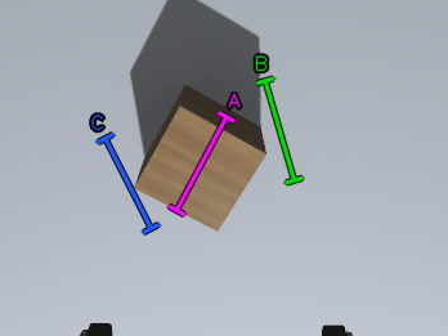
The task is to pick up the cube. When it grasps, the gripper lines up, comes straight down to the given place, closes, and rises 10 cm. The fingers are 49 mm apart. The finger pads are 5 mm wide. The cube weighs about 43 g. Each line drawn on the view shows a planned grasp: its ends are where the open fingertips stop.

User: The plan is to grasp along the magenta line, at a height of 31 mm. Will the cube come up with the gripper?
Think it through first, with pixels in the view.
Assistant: Open fingertips: [176, 210] and [226, 116]
Way in: clear.
The fingers overlap it by 11 mm from their tips.
Width at the pads: 41 mm
Once gripped, the pads press on it head-on.
Weight: about 43 g
Center of mass: [201, 155], 1 mm horizontally from the middle of where it's gripped
The pads can hold that.
Answer: Yes
